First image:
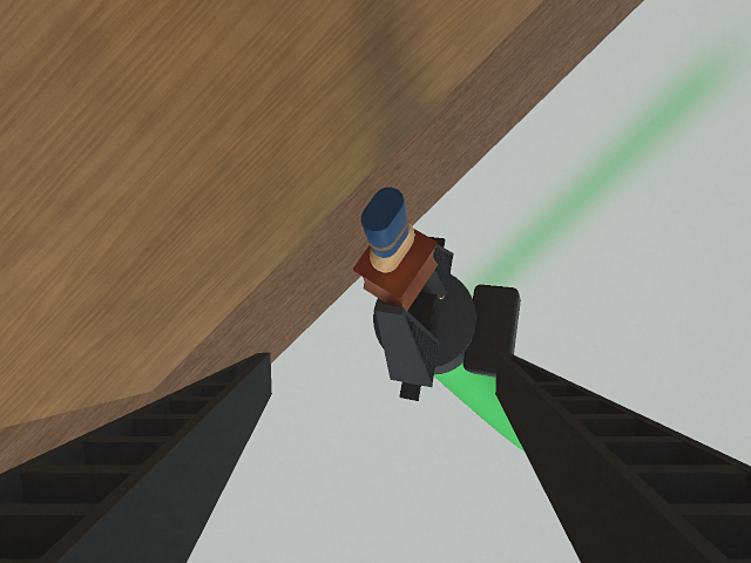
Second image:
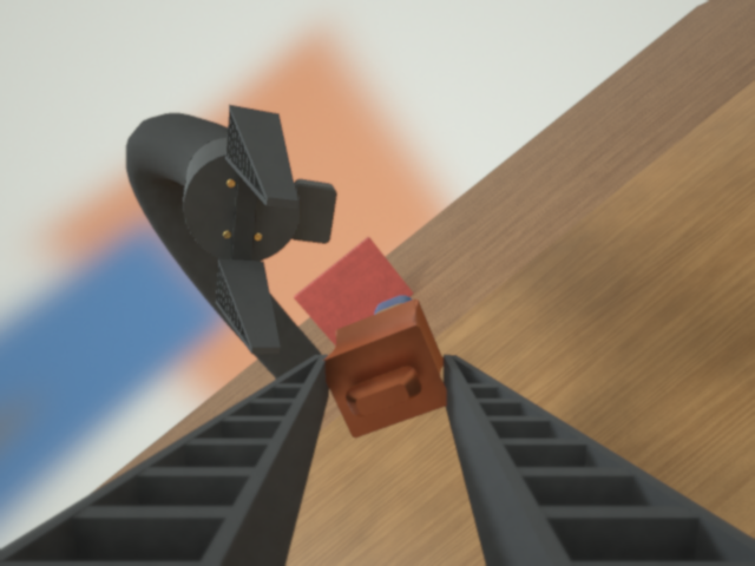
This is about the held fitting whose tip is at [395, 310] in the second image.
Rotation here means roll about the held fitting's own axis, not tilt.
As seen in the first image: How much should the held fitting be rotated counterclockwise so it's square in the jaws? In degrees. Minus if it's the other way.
23
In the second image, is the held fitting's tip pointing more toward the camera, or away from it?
Away
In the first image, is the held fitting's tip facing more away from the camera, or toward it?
Toward
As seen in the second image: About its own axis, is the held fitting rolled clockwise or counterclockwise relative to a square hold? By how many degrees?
Counterclockwise, 23°
